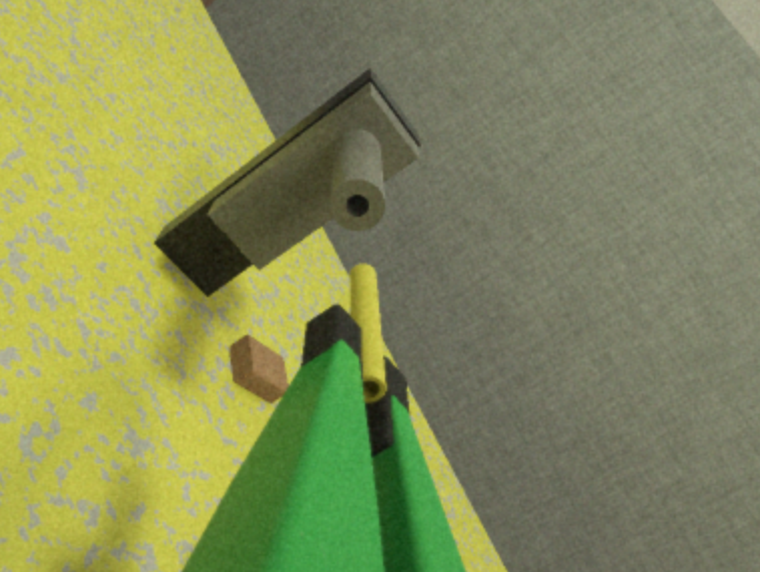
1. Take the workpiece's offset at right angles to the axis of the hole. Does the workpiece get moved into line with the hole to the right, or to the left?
left

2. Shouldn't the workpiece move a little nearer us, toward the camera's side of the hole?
Yes

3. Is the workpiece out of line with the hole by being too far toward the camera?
No
